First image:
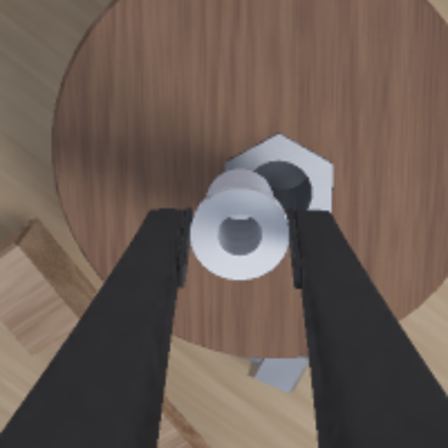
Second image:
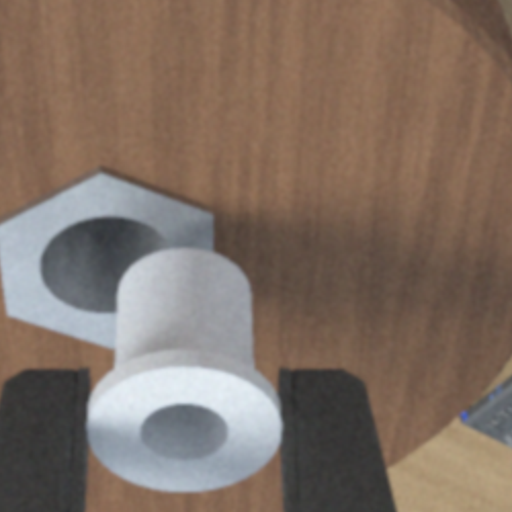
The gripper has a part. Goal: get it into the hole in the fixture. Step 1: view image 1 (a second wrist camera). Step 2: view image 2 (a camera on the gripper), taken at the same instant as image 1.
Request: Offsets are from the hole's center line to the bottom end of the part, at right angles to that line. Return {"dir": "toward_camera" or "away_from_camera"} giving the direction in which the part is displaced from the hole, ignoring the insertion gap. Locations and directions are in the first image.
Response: {"dir": "away_from_camera"}
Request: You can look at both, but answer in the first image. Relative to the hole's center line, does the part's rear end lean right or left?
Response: Right
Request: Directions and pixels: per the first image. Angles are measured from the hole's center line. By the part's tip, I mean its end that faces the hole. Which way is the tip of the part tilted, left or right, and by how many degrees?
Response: Left, 4 degrees
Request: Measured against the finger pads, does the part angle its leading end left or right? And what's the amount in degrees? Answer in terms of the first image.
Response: 0°
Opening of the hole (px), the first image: (278, 192)
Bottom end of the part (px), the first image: (240, 200)
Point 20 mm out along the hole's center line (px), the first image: (274, 232)
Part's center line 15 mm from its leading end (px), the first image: (239, 231)
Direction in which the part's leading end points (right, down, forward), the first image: [0.02, -0.29, 0.96]
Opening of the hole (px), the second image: (107, 266)
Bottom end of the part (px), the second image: (184, 296)
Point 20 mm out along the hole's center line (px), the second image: (116, 425)
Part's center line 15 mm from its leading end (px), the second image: (184, 417)
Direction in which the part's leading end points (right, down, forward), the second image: [0.00, -0.72, 0.69]
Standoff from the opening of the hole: 4.7 mm
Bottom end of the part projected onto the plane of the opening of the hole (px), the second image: (180, 261)
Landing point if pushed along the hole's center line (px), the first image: (241, 192)
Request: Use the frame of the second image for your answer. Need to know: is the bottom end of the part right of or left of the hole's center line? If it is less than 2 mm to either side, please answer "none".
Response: Right
